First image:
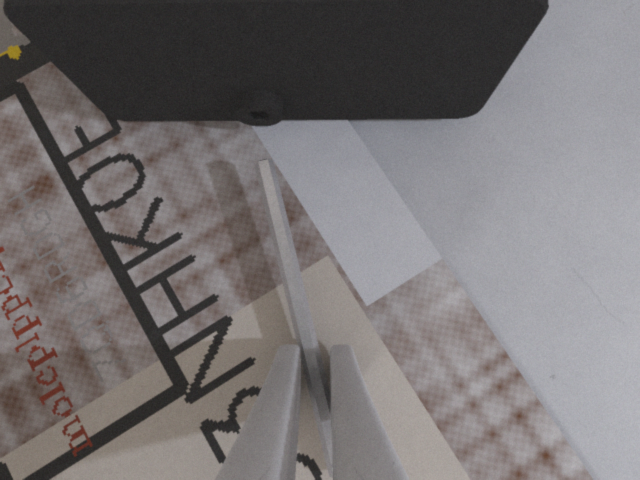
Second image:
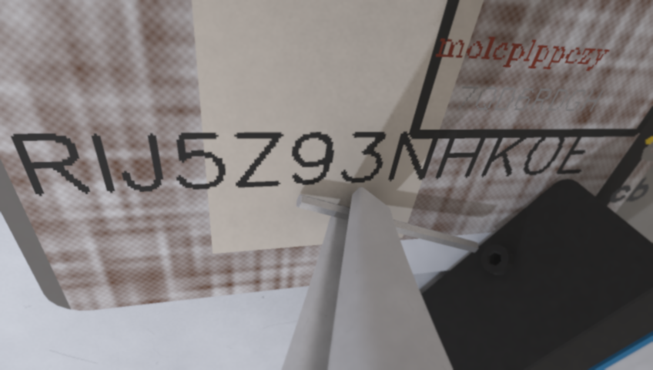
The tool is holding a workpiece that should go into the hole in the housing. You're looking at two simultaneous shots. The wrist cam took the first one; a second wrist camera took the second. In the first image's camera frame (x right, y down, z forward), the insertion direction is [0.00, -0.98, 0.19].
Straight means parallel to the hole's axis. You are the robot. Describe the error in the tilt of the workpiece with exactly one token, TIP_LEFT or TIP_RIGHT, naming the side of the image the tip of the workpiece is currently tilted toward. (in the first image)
TIP_LEFT
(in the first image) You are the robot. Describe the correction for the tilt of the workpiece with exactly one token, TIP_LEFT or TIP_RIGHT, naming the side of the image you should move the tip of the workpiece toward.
TIP_RIGHT
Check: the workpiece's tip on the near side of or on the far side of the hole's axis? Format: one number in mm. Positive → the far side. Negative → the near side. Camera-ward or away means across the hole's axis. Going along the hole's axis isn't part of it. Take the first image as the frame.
+2.7
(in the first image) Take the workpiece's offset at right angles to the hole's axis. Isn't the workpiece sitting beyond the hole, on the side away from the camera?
Yes
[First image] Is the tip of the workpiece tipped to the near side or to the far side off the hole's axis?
near side
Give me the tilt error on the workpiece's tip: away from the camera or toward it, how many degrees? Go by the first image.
Toward the camera, 3°
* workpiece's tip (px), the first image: (263,161)
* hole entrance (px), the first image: (258,116)
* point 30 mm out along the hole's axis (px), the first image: (255,242)
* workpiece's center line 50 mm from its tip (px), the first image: (314,371)
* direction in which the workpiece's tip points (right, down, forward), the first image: [-0.24, -0.96, 0.11]
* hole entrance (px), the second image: (494,258)
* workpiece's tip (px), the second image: (474,246)
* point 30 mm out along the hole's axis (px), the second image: (449,234)
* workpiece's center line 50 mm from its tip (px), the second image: (361,217)
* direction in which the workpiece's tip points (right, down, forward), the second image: [0.90, 0.26, 0.36]
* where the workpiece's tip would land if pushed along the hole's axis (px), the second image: (488,254)
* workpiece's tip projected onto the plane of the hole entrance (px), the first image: (264,121)
